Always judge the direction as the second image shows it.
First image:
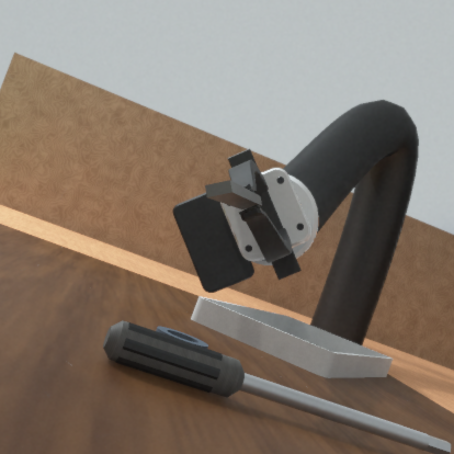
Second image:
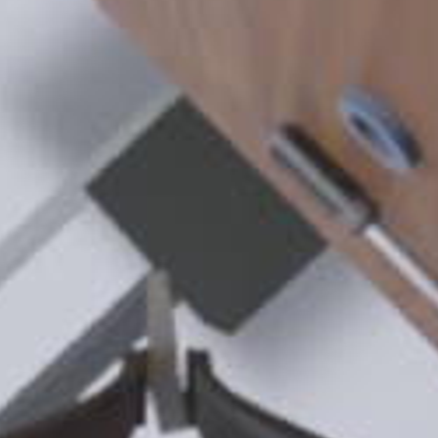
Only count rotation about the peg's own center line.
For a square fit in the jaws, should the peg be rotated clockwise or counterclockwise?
Clockwise
